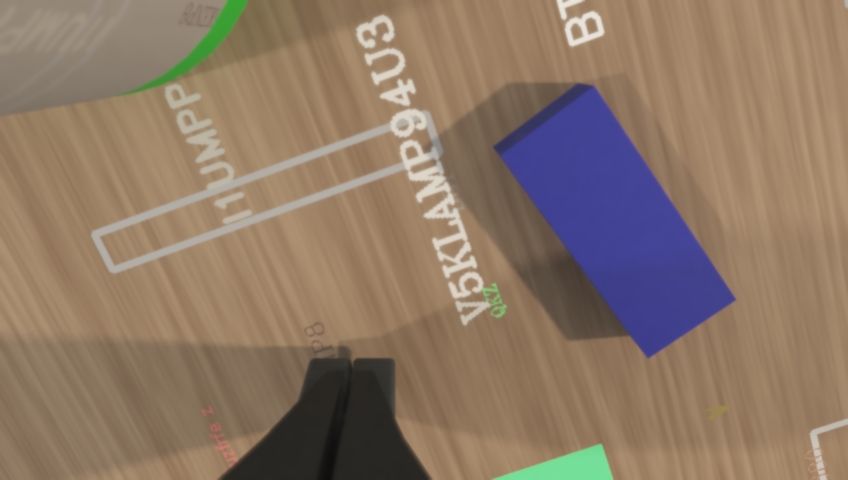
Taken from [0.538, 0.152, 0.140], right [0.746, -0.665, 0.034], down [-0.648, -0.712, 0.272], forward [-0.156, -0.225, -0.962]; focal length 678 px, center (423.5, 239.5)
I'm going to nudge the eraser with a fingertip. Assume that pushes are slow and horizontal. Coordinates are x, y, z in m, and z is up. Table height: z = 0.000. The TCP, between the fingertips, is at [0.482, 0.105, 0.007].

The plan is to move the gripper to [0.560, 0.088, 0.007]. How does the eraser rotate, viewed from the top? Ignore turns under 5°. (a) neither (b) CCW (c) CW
b
